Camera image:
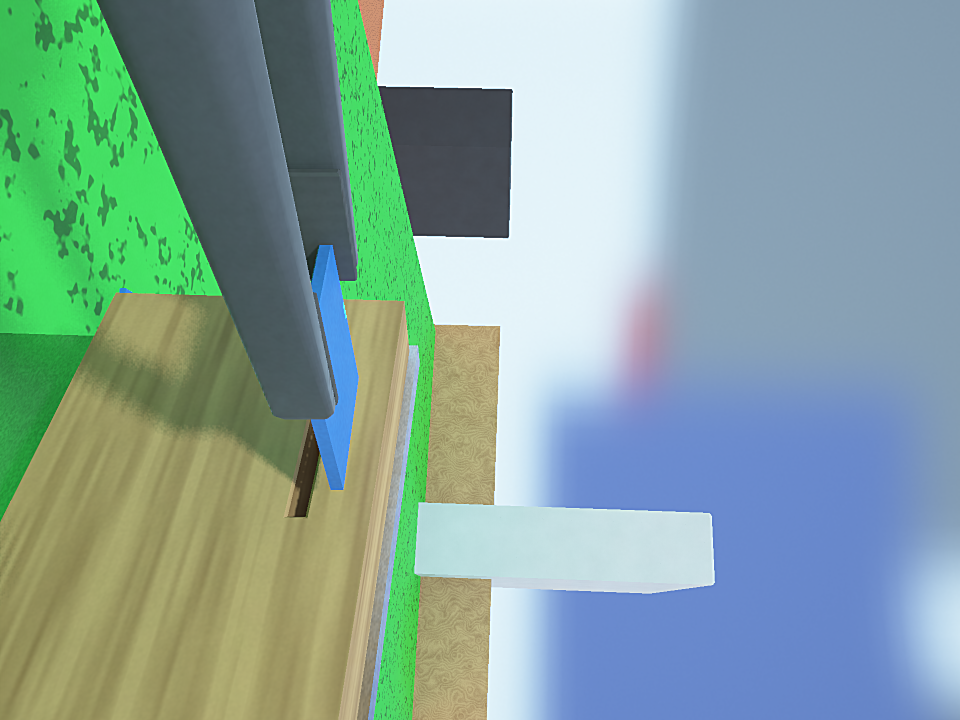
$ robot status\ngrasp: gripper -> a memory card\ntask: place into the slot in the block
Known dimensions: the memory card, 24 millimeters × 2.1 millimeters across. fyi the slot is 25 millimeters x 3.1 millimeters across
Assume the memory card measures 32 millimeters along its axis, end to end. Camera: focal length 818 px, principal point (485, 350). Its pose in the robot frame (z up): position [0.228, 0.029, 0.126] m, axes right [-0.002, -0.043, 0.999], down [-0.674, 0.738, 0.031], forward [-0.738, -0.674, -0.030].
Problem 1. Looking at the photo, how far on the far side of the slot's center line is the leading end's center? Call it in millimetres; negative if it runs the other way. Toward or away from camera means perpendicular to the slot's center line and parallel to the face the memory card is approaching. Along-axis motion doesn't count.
-2.6

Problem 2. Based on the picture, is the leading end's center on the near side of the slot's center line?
yes

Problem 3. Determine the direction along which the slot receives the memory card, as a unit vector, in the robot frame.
[-1.00, 0.00, 0.00]

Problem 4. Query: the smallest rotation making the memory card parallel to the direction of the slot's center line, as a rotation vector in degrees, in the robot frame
[0, -1, 0]

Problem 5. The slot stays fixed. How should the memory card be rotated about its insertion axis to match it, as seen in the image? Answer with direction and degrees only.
clockwise 2.5 degrees

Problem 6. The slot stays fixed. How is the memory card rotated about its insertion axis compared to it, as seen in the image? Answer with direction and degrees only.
counterclockwise 2.5 degrees

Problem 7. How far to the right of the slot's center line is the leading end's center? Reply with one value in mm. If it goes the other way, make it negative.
7.0

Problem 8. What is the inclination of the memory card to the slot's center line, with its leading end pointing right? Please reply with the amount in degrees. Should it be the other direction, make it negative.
0.8
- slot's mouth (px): (309, 454)
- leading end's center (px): (345, 431)
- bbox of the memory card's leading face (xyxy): [330, 378, 358, 490]
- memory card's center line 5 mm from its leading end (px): (341, 413)
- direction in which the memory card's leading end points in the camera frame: [0.01, 0.67, 0.74]
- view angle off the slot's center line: 36.9 degrees

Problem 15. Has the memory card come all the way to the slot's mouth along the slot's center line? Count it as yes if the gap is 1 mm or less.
no
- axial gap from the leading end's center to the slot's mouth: 7.5 mm
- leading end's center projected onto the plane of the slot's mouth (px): (350, 456)
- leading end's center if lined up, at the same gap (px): (302, 429)
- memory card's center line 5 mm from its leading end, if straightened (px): (341, 413)
